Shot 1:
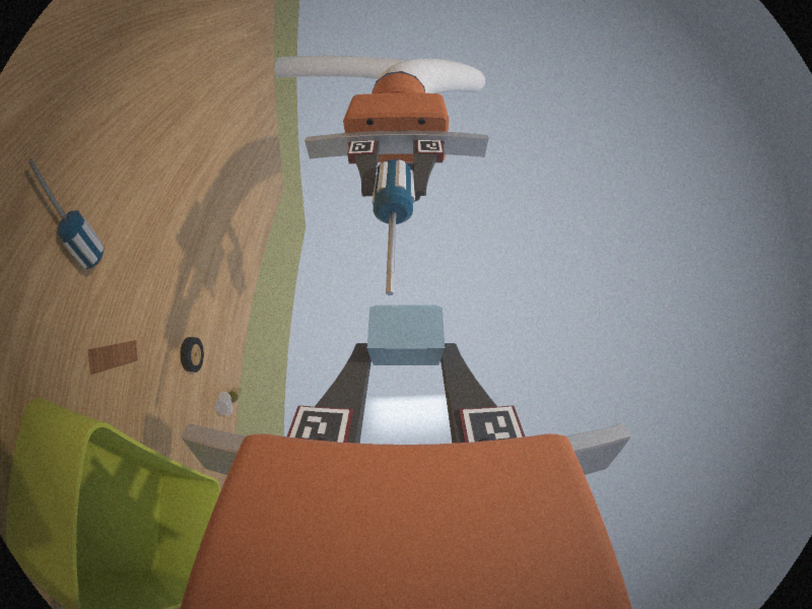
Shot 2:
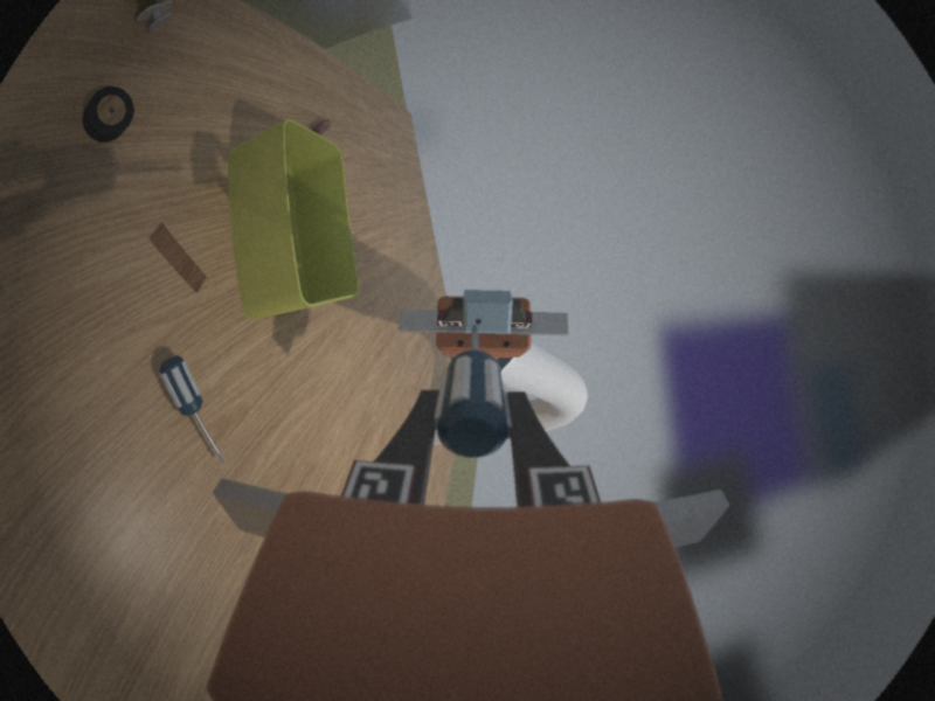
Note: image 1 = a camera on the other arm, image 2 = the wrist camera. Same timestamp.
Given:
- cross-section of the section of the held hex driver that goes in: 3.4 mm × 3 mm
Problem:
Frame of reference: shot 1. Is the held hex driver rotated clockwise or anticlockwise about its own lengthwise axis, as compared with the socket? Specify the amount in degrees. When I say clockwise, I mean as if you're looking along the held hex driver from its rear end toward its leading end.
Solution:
Hard to tell from this view: somewhere between 47 degrees clockwise and 1 degree clockwise. A closer look or another angle would help.
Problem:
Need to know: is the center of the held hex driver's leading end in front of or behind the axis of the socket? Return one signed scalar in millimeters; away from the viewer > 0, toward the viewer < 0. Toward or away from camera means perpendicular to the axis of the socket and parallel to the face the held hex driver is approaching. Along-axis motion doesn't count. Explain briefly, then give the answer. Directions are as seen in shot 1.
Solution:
Shot 1: leading end at (389, 293), socket at (392, 312)
Shot 2: leading end at (475, 327), socket at (477, 321)
Let g be the gap along the axis, d the offset away from shot 1's camera, and s the offset to the right in shot 1
s ≈ -1.4 mm
In shot 1 it looks 7.4 mm out along the axis: 0.89 g - 0.46 d = 7.4
In shot 2 it looks 2.8 mm out along the axis: 0.37 g - 0.93 d - 0.03 s = 2.8
Solving: g = 8.5 mm, d = 0.4 mm
=> 0.4
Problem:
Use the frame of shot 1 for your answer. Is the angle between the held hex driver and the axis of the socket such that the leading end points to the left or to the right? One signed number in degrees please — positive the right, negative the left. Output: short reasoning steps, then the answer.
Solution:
Leading end at (389, 293)
50 mm back along its center line: (392, 212)
If it were straight, that would be at (392, 209)
The difference has a component of 0.1 px to the right
At about 1.96 px/mm, that's 0.1 / 1.96 = 0.1 mm
Its rear end leans asin(0.1 / 50) = 0° that way
=> 0
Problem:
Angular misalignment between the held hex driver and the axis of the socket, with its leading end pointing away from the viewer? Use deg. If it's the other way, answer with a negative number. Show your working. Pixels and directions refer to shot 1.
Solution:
Leading end at (389, 293)
50 mm back along its center line: (392, 212)
If it were straight, that would be at (392, 209)
The difference has a component of 3.1 px away from the viewer
At about 1.42 px/mm, that's 3.1 / 1.42 = 2.2 mm
Its rear end leans asin(2.2 / 50) = 3° that way, so its leading end points toward the viewer
=> -3
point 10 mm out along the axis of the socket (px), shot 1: (393, 290)
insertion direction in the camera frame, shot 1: [0.00, 0.88, -0.48]
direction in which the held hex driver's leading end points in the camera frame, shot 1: [0.00, 0.85, -0.52]
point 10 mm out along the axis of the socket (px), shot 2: (477, 328)
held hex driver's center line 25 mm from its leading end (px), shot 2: (474, 346)
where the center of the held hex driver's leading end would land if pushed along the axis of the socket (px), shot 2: (475, 320)
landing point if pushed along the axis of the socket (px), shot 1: (389, 312)
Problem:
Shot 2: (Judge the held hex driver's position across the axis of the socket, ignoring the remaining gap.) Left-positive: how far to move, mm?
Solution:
-1.4 mm
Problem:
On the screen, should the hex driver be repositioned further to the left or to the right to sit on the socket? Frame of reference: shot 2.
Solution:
It should be repositioned further to the right.
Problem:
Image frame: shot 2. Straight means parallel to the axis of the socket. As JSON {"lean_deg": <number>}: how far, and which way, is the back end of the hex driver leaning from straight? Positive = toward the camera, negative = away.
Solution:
{"lean_deg": 3}
